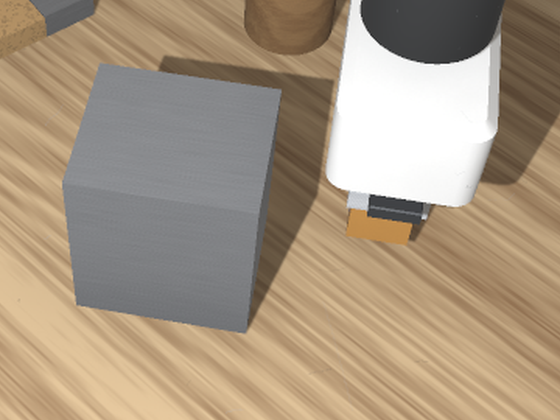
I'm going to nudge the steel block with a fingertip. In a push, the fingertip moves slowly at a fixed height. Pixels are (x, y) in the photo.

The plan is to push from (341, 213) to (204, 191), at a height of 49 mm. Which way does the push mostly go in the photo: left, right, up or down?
left

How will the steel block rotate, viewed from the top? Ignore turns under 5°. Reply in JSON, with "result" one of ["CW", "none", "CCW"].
{"result": "none"}
